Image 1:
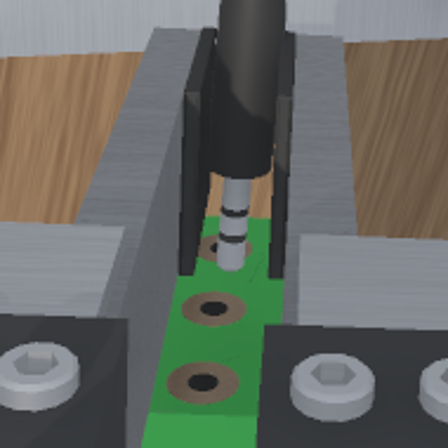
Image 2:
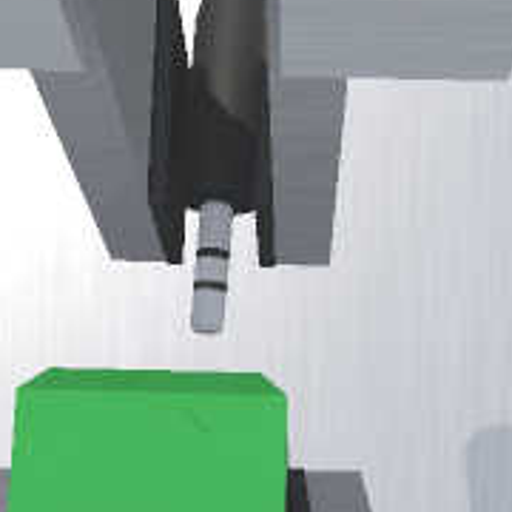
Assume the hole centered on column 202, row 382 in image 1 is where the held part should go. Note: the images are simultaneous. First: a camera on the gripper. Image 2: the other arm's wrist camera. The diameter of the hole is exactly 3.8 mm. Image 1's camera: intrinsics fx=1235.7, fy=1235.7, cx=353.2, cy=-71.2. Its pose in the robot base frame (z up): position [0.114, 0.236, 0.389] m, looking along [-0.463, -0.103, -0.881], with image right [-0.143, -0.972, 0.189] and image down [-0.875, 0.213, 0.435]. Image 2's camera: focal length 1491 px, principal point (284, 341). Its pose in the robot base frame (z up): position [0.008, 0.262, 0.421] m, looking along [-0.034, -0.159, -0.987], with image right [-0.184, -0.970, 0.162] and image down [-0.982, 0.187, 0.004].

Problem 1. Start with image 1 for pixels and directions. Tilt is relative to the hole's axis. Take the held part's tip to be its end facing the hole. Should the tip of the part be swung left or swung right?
It should be swung right.
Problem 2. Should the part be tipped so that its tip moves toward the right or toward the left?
Its tip should move toward the right.
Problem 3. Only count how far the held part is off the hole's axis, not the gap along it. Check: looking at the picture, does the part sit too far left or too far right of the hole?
Too far right
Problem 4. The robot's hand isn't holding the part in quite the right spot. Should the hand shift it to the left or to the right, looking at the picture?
It should shift it to the left.
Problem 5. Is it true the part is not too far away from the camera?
No
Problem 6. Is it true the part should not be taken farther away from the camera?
Yes
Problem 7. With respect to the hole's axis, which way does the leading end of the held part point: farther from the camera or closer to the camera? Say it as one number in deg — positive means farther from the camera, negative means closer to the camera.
0
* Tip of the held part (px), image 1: (229, 267)
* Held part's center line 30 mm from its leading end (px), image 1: (250, 43)
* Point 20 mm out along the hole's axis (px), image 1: (208, 227)
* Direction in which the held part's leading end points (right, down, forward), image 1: [-0.11, 0.97, 0.22]
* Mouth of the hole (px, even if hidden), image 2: (174, 383)
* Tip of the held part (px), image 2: (206, 332)
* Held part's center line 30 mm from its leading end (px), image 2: (229, 63)
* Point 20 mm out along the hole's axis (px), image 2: (183, 182)
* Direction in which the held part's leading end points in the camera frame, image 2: [-0.07, 0.97, -0.21]
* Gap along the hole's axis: 8.1 mm
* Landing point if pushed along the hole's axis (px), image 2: (203, 408)
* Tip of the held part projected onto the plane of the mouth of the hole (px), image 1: (227, 324)
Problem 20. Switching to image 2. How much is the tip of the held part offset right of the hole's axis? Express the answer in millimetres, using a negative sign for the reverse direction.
+3.0
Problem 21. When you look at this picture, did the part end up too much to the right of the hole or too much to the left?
right
